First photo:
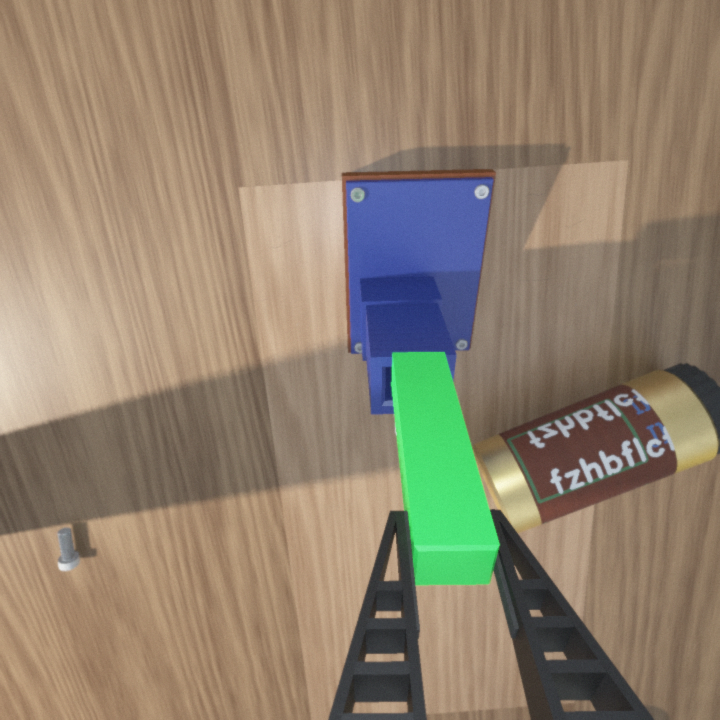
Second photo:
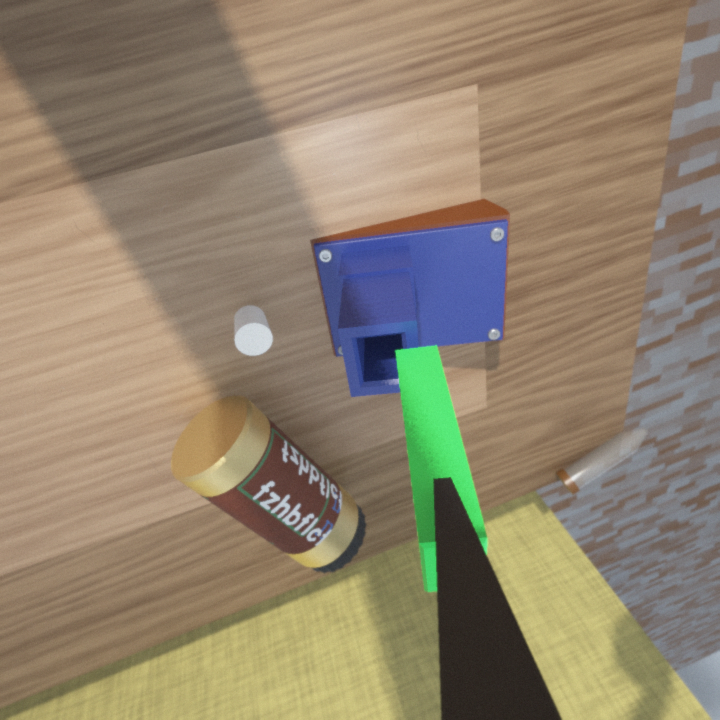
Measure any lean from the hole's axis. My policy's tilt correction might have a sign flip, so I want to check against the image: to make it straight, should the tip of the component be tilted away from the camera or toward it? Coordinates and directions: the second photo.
The tip should be tilted toward the camera.
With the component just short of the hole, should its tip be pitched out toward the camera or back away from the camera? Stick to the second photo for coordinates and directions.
Out toward the camera
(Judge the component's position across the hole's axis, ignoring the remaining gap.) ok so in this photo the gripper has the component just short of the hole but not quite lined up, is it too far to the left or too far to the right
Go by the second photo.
too far to the right
